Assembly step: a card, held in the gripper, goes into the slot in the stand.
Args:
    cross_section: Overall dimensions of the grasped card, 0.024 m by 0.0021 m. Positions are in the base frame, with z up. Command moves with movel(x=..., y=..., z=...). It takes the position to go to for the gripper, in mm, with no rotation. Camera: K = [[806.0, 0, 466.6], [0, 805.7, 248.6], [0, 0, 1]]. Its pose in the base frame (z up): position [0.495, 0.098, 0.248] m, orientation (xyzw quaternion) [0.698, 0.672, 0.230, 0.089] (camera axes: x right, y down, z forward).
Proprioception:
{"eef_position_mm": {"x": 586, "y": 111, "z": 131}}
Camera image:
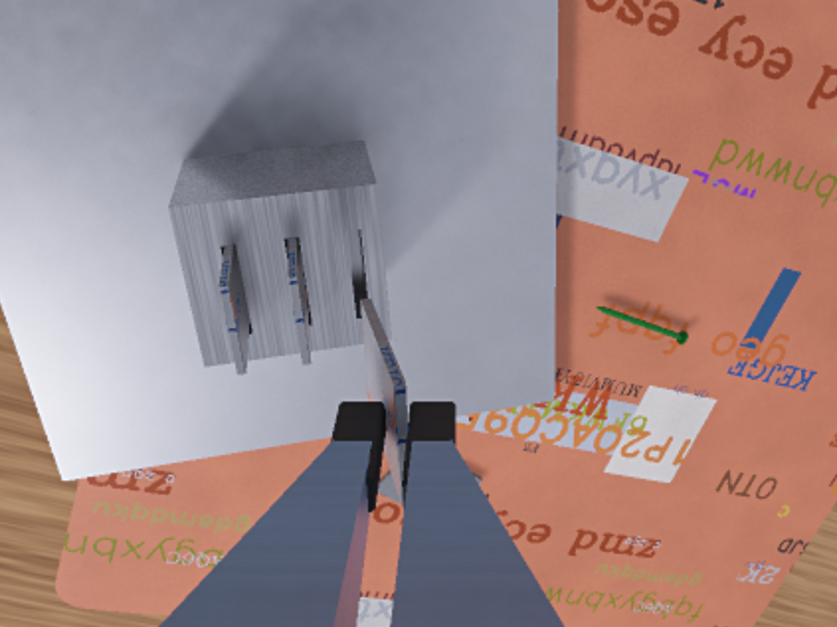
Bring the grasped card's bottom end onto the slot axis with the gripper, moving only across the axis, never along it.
movel(x=591, y=112, z=131)
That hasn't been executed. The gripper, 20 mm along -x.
movel(x=566, y=111, z=131)
